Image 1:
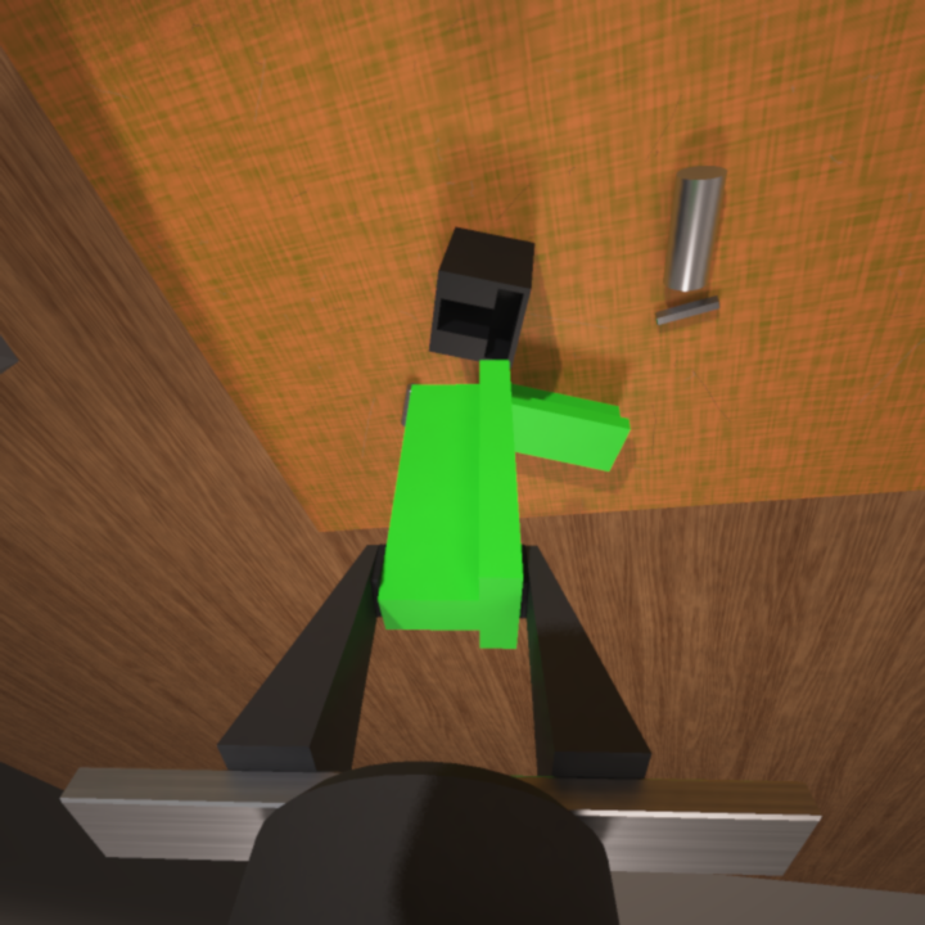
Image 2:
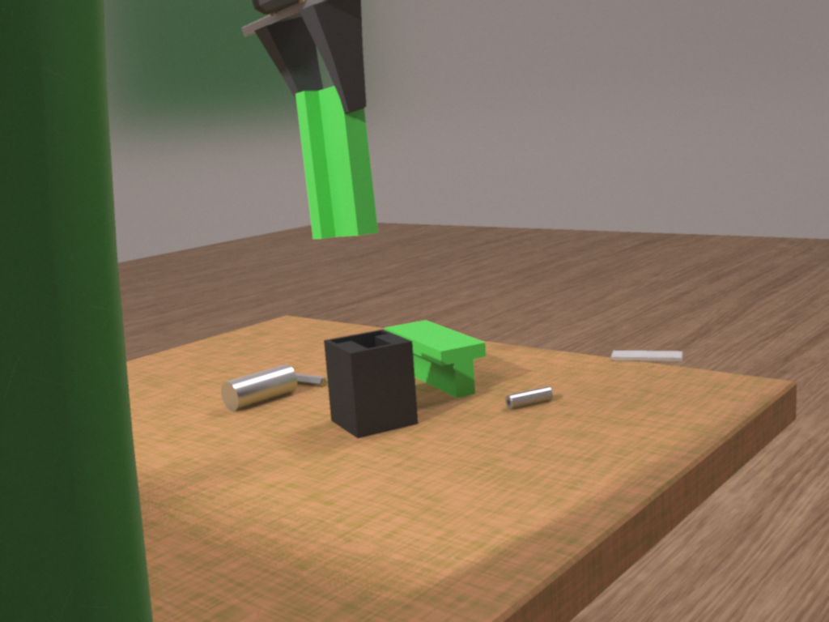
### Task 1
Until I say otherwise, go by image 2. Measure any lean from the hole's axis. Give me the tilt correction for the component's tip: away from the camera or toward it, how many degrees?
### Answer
Away from the camera, 6°
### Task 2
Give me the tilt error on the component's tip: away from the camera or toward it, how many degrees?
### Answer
Toward the camera, 6°
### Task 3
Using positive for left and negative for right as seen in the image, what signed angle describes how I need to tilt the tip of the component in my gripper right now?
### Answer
2°
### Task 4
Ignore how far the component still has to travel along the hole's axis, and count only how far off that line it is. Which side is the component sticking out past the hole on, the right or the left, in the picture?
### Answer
left
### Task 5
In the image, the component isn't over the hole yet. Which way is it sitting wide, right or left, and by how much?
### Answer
Left, 4 mm
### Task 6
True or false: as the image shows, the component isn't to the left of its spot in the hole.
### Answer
False
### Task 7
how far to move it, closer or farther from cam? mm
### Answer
farther, 1 mm
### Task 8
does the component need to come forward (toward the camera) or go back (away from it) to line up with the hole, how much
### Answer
back, 1 mm
